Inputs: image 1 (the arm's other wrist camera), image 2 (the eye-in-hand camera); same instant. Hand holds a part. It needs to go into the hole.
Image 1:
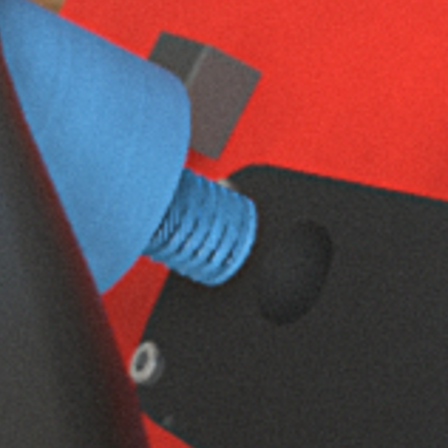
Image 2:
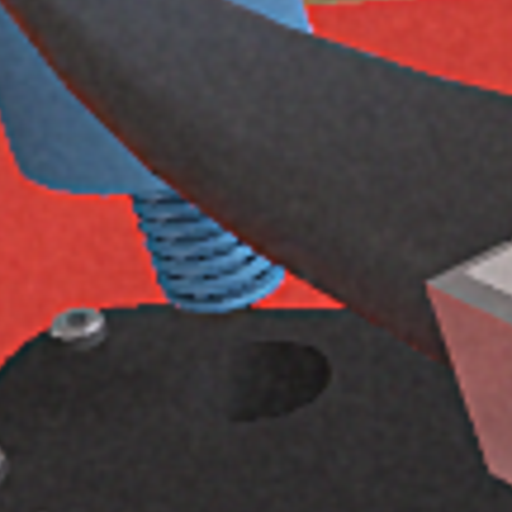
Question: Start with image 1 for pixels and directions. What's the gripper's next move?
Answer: It's lined up and straight, so guide it straight in.
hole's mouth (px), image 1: (293, 273)
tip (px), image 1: (226, 241)
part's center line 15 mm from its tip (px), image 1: (103, 182)
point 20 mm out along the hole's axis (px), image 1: (132, 196)
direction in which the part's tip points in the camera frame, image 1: [0.87, 0.41, 0.28]
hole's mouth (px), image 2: (257, 379)
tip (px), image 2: (224, 282)
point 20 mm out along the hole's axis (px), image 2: (177, 150)
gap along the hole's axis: 8.5 mm
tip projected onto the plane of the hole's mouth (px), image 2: (257, 379)
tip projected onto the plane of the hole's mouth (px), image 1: (293, 273)
